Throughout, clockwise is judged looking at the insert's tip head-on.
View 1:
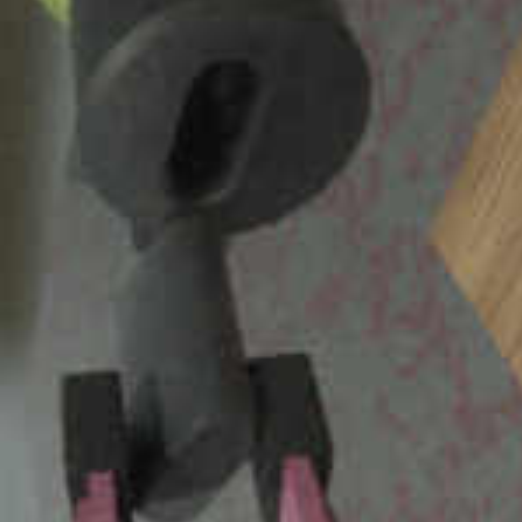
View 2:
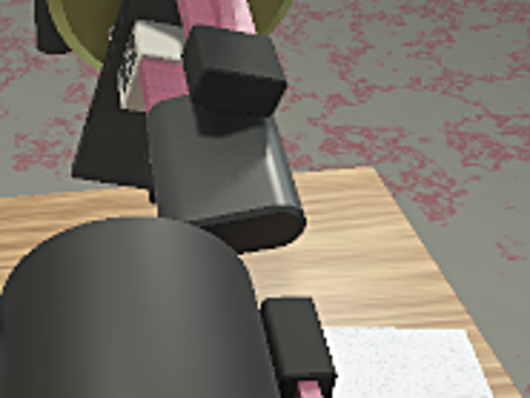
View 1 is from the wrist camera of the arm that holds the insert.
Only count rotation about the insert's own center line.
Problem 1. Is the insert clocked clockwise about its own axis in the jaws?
No
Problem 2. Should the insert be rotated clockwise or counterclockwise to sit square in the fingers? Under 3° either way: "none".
Clockwise
